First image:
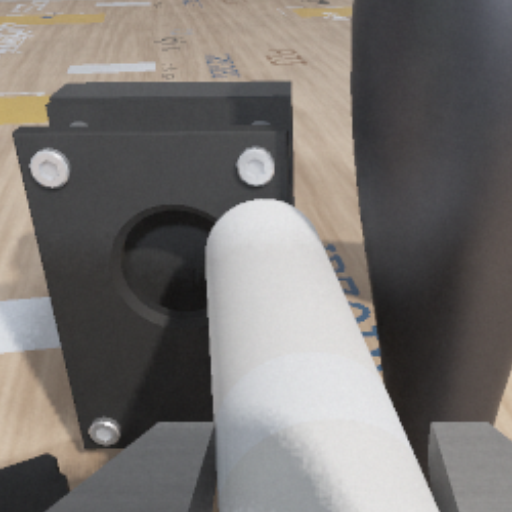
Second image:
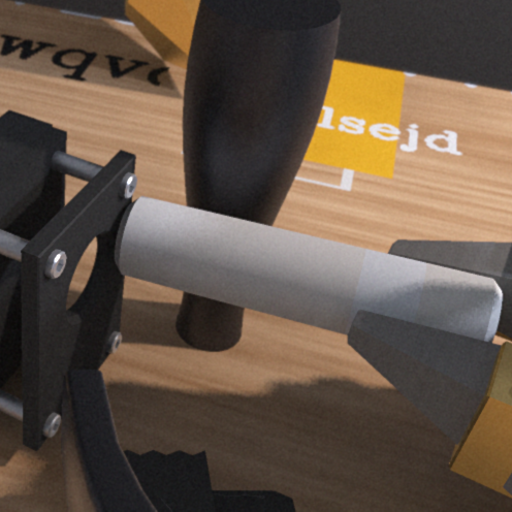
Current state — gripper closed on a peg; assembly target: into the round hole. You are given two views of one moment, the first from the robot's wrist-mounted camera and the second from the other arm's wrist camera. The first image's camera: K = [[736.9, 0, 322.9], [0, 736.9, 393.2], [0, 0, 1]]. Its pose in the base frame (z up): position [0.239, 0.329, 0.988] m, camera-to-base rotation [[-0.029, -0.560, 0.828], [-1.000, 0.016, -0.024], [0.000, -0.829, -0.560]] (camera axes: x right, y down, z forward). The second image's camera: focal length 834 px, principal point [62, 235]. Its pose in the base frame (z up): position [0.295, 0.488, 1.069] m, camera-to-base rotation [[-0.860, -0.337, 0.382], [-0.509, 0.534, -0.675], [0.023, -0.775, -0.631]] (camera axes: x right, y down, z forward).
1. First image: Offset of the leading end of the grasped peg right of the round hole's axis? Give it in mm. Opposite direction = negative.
14.0

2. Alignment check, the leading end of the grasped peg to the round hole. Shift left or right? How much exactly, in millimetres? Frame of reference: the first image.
left, 14.0 mm

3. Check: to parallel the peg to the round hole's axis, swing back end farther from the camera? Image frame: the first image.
yes

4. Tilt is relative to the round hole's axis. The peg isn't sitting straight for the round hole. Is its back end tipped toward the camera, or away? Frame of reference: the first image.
Toward

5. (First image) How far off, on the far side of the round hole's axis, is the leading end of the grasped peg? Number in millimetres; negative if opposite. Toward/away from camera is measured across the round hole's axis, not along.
-7.7

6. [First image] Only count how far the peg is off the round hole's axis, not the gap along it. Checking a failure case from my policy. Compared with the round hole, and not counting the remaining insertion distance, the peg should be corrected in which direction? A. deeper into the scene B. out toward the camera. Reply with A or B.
A
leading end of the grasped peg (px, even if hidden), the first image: [263, 252]
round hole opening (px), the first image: [179, 270]
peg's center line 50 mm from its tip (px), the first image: [298, 400]
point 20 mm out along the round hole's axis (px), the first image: [162, 322]
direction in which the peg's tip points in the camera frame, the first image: [-0.15, -0.52, 0.84]
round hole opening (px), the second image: [91, 277]
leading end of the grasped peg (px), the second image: [126, 233]
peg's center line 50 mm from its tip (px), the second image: [326, 284]
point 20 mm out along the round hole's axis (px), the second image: [165, 308]
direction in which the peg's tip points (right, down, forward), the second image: [-0.92, -0.24, 0.32]
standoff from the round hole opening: 1.2 mm
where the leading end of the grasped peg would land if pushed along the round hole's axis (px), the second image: [121, 232]
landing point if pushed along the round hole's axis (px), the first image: [263, 249]

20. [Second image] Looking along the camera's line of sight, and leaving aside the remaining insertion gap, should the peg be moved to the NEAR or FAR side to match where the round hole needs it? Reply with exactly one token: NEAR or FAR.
NEAR

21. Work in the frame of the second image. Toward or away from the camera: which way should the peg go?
Toward the camera
